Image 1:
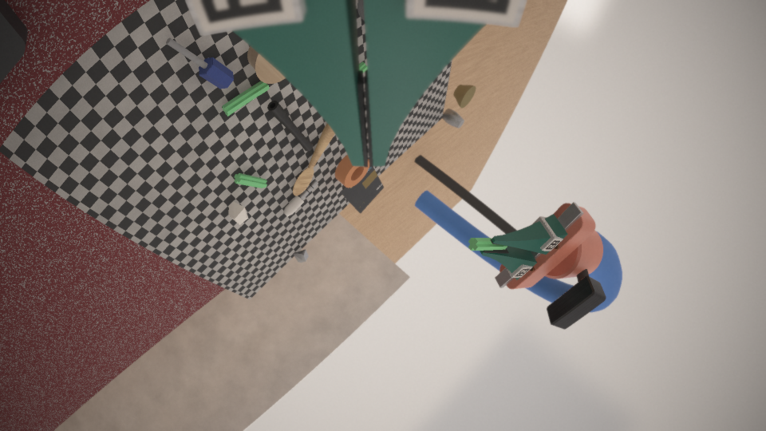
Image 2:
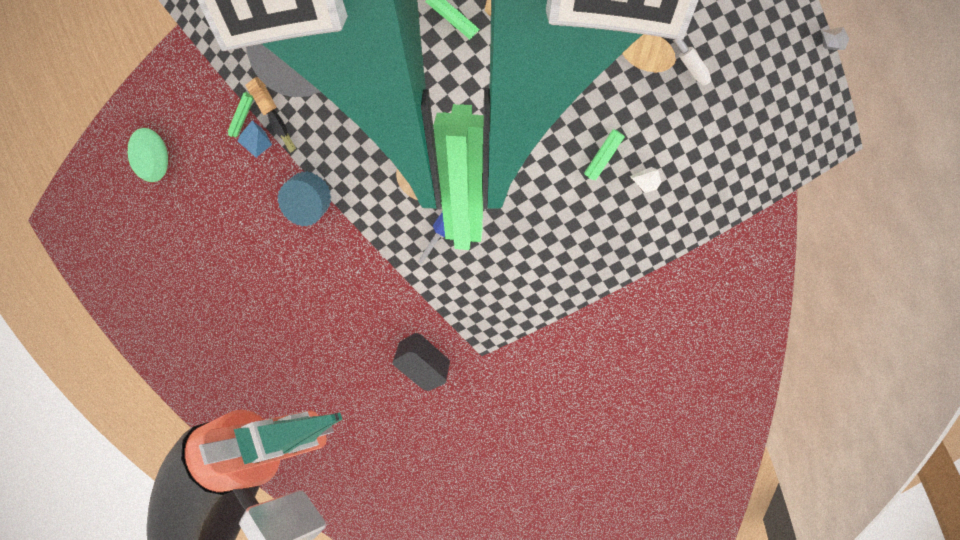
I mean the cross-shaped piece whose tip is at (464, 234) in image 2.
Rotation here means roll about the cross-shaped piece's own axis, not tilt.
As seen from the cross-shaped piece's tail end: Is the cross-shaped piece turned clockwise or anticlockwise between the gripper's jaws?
clockwise
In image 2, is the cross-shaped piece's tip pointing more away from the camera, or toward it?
away
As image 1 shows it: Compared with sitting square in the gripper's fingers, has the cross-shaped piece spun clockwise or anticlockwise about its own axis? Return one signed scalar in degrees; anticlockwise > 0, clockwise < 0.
6
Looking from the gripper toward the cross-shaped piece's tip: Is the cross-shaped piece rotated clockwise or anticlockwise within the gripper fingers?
clockwise
